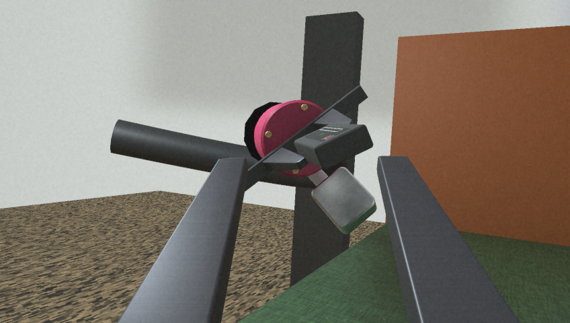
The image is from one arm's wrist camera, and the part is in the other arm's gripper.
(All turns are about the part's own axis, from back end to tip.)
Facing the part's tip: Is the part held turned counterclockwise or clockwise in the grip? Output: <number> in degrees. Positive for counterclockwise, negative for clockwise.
-12
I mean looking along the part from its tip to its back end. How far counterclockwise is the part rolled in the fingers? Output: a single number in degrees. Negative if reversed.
-12
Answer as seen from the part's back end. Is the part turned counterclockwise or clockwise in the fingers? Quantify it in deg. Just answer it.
12° counterclockwise
